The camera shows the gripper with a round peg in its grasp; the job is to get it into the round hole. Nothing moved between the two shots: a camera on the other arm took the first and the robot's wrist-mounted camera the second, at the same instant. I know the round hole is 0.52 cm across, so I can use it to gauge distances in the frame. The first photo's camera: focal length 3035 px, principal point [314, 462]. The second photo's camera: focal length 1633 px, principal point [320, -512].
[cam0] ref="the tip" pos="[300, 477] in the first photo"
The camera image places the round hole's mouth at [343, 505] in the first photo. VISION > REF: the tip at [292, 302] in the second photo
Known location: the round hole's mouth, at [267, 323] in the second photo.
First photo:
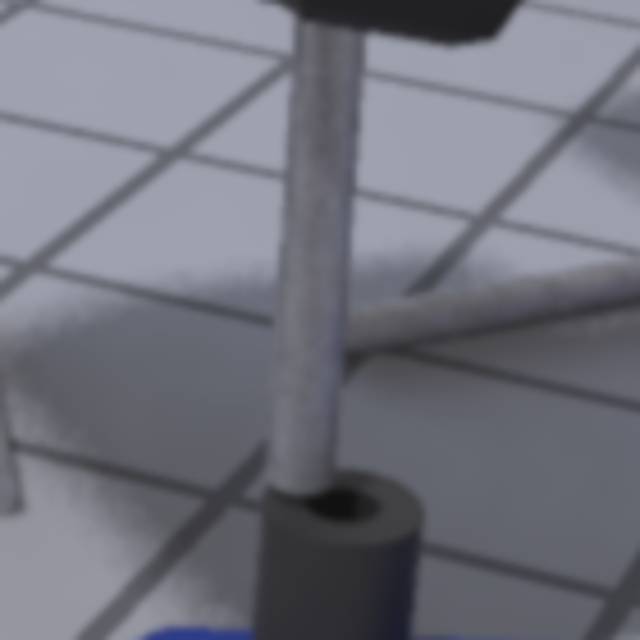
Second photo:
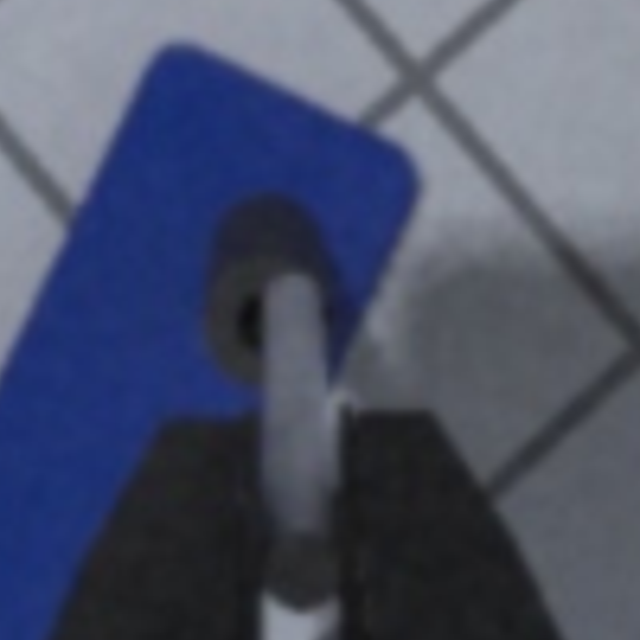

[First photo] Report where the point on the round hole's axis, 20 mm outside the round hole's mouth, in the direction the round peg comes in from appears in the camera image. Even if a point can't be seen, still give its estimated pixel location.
[367, 229]
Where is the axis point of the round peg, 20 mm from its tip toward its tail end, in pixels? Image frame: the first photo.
[318, 200]
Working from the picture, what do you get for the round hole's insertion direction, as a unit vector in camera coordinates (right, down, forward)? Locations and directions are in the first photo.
[-0.07, 0.89, 0.45]
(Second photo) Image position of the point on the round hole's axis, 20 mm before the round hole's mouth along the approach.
[267, 439]
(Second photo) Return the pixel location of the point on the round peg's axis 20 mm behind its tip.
[296, 410]
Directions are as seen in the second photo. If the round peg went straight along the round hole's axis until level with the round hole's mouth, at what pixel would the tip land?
[292, 295]
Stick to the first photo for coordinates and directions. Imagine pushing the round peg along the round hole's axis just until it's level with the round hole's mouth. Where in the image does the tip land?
[298, 496]
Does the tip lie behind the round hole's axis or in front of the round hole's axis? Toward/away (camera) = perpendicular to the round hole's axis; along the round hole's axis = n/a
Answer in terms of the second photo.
In front
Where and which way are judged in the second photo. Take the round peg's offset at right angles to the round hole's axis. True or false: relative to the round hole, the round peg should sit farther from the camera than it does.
True
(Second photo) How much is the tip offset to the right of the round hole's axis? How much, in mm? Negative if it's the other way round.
+2.1
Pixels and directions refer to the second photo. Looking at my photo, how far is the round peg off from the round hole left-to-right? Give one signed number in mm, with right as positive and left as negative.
+2.1 mm
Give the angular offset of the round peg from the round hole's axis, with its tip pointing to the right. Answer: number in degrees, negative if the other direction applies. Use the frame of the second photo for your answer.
+0.1
